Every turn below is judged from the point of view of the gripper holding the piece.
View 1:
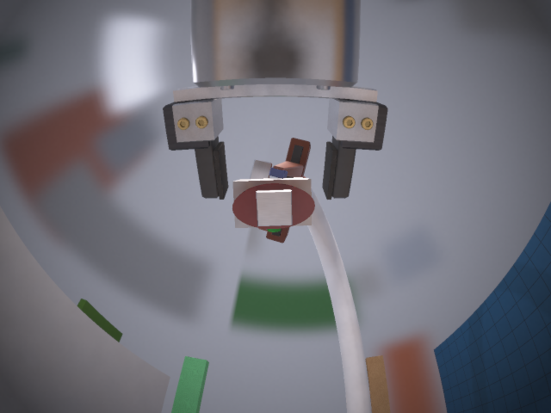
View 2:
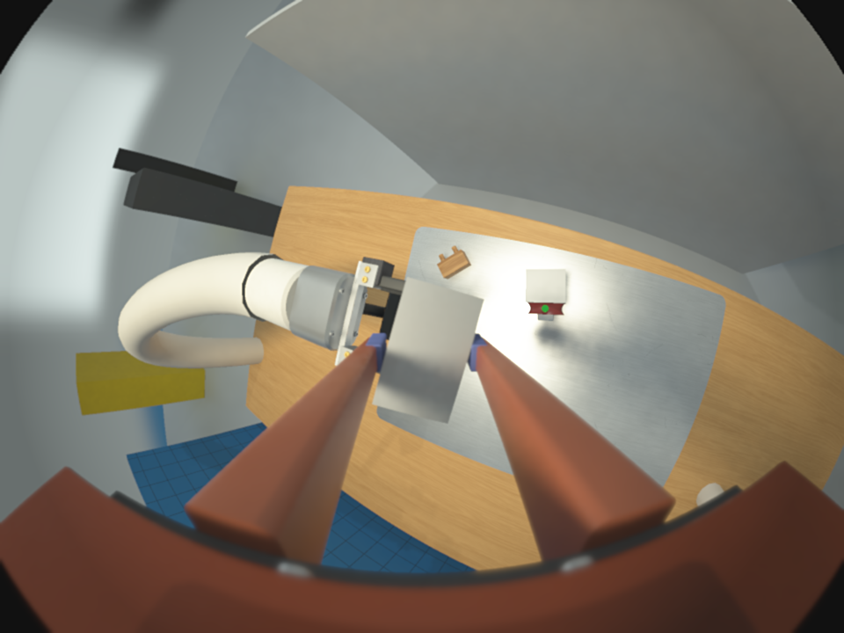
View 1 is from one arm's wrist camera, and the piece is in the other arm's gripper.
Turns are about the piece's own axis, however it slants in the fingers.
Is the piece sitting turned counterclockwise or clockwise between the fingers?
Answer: clockwise
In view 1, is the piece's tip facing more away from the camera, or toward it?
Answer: toward
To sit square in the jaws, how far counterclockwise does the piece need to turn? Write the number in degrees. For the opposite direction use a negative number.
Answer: 16
